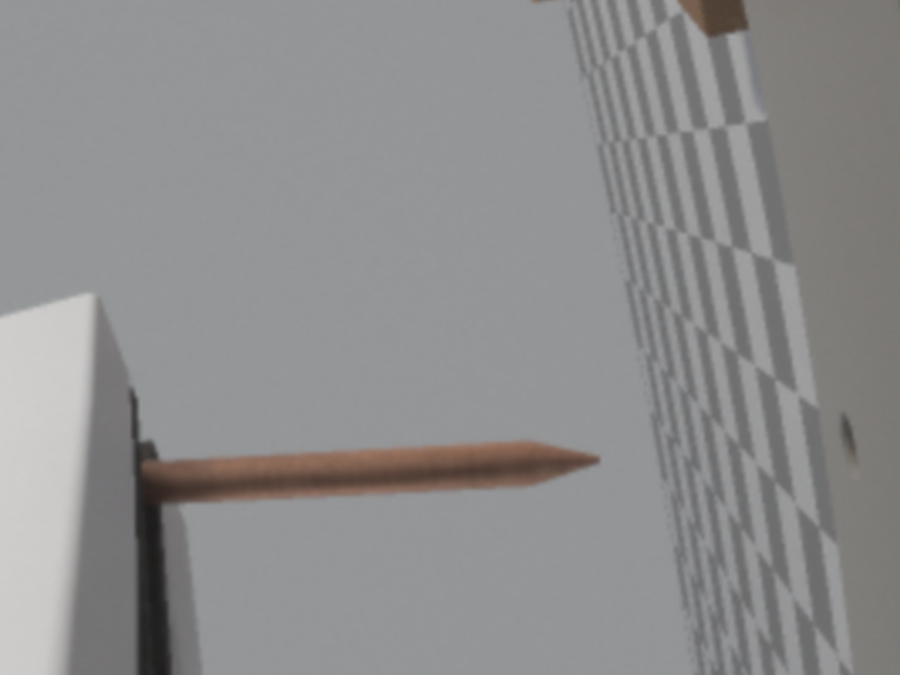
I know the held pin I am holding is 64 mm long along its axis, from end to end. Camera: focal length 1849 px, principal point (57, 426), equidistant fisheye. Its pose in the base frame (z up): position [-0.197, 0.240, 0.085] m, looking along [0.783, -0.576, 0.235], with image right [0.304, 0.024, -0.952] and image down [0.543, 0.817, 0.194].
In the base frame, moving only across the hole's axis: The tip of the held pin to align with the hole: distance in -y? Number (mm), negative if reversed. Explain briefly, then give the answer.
Move down in the image ≈ 2.6 mm, along [0.52, 0.85, 0.00]
Move away from the camera ≈ -1.1 mm, along [0.85, -0.52, 0.00]
y: 2.6 × 0.85 + -1.1 × -0.52 = 2.8 mm
Final answer: -2.8
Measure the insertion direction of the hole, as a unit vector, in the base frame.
[0.00, 0.00, -1.00]
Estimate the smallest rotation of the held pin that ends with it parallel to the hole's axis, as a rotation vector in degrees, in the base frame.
[-10, -1, 0]
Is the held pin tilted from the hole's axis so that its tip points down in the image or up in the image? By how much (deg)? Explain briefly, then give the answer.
Tip at (599, 459)
30 mm back along its center line: (203, 480)
If it were straight, that would be at (200, 537)
The difference has a component of 56.1 px up in the image
At about 13.31 px/mm, that's 56.1 / 13.31 = 4.2 mm
Its tail end leans asin(4.2 / 30) = 8° that way, so its tip points down in the image
Final answer: Down, 8 deg
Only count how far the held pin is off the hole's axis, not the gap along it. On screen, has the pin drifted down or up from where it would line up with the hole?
Up
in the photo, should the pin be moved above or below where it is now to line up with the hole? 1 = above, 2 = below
2
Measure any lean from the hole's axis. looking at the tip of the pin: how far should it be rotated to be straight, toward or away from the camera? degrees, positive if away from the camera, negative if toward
+6°
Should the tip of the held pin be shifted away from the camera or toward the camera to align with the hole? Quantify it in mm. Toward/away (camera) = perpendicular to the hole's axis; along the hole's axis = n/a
Toward, 1.1 mm
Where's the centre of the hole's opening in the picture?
(848, 445)
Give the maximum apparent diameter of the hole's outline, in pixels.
56 px
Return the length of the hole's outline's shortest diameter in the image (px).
10 px
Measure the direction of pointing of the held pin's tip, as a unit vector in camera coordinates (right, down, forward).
[0.94, -0.06, -0.34]
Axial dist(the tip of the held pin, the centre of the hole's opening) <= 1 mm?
No
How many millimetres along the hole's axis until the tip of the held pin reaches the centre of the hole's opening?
18.2 mm
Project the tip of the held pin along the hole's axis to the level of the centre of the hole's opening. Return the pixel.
(839, 410)
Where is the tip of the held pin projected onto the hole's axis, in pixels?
(606, 494)
